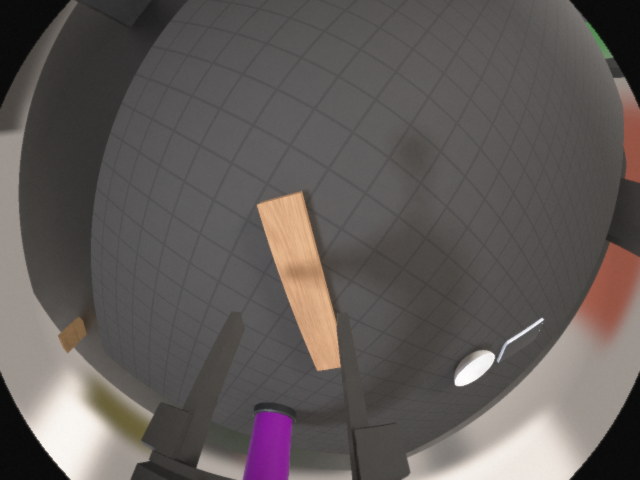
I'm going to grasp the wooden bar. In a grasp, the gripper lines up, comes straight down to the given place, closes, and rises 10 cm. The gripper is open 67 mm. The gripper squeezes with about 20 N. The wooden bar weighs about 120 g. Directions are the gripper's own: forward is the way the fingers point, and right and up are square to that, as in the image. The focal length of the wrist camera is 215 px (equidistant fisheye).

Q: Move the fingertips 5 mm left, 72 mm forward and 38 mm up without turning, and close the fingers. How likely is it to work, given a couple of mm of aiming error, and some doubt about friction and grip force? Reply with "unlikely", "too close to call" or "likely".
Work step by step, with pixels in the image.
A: Open fingertips: [254, 239] and [325, 237]
Their height above the table: 24 mm
Way in: clear.
Between the pads: nothing. They close 4 mm short of it.
Answer: unlikely

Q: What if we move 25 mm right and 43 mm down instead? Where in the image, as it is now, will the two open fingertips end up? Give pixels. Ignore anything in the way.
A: [283, 360] and [365, 358]

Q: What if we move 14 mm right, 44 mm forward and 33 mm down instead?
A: [277, 318] and [347, 317]
